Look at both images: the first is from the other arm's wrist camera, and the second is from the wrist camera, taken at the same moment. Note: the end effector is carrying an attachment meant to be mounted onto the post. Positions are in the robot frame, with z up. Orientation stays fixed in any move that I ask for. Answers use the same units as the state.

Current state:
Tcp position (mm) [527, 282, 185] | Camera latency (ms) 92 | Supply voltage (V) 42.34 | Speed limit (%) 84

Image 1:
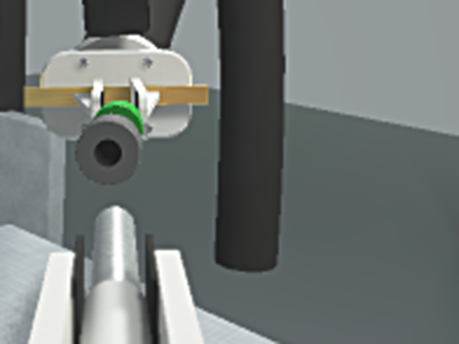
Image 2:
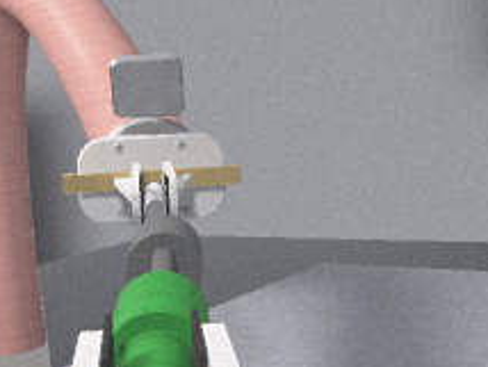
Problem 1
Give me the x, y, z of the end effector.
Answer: [527, 282, 185]
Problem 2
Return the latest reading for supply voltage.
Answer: 42.34 V
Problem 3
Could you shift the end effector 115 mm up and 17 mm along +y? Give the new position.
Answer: [527, 299, 300]
